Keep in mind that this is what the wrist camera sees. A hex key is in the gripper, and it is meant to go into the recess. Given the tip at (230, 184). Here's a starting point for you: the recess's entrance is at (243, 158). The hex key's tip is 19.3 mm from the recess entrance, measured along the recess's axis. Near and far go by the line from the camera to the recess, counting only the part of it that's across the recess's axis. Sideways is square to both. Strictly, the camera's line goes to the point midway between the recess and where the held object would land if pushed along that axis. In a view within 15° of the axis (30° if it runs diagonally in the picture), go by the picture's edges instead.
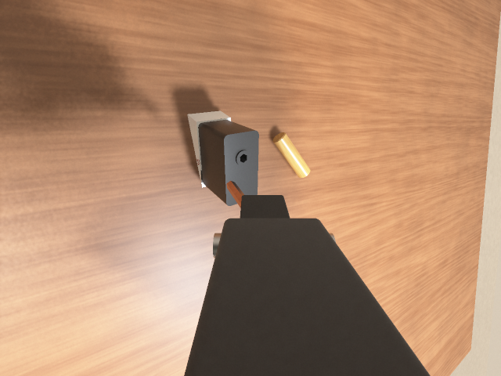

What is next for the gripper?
Swing the hex key's rear end 7 degrees up in the image and 11 degrees away from the camera, pivoting on its tip. Move the hex key 15.3 mm up in the image and 12.7 mm away from the camera. Then push it straight in.
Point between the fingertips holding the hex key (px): (262, 224)
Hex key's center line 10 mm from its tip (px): (237, 193)
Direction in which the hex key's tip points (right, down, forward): [-0.35, -0.41, 0.84]
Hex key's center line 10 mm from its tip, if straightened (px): (241, 192)
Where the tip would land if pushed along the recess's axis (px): (213, 171)
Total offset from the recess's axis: 19.9 mm
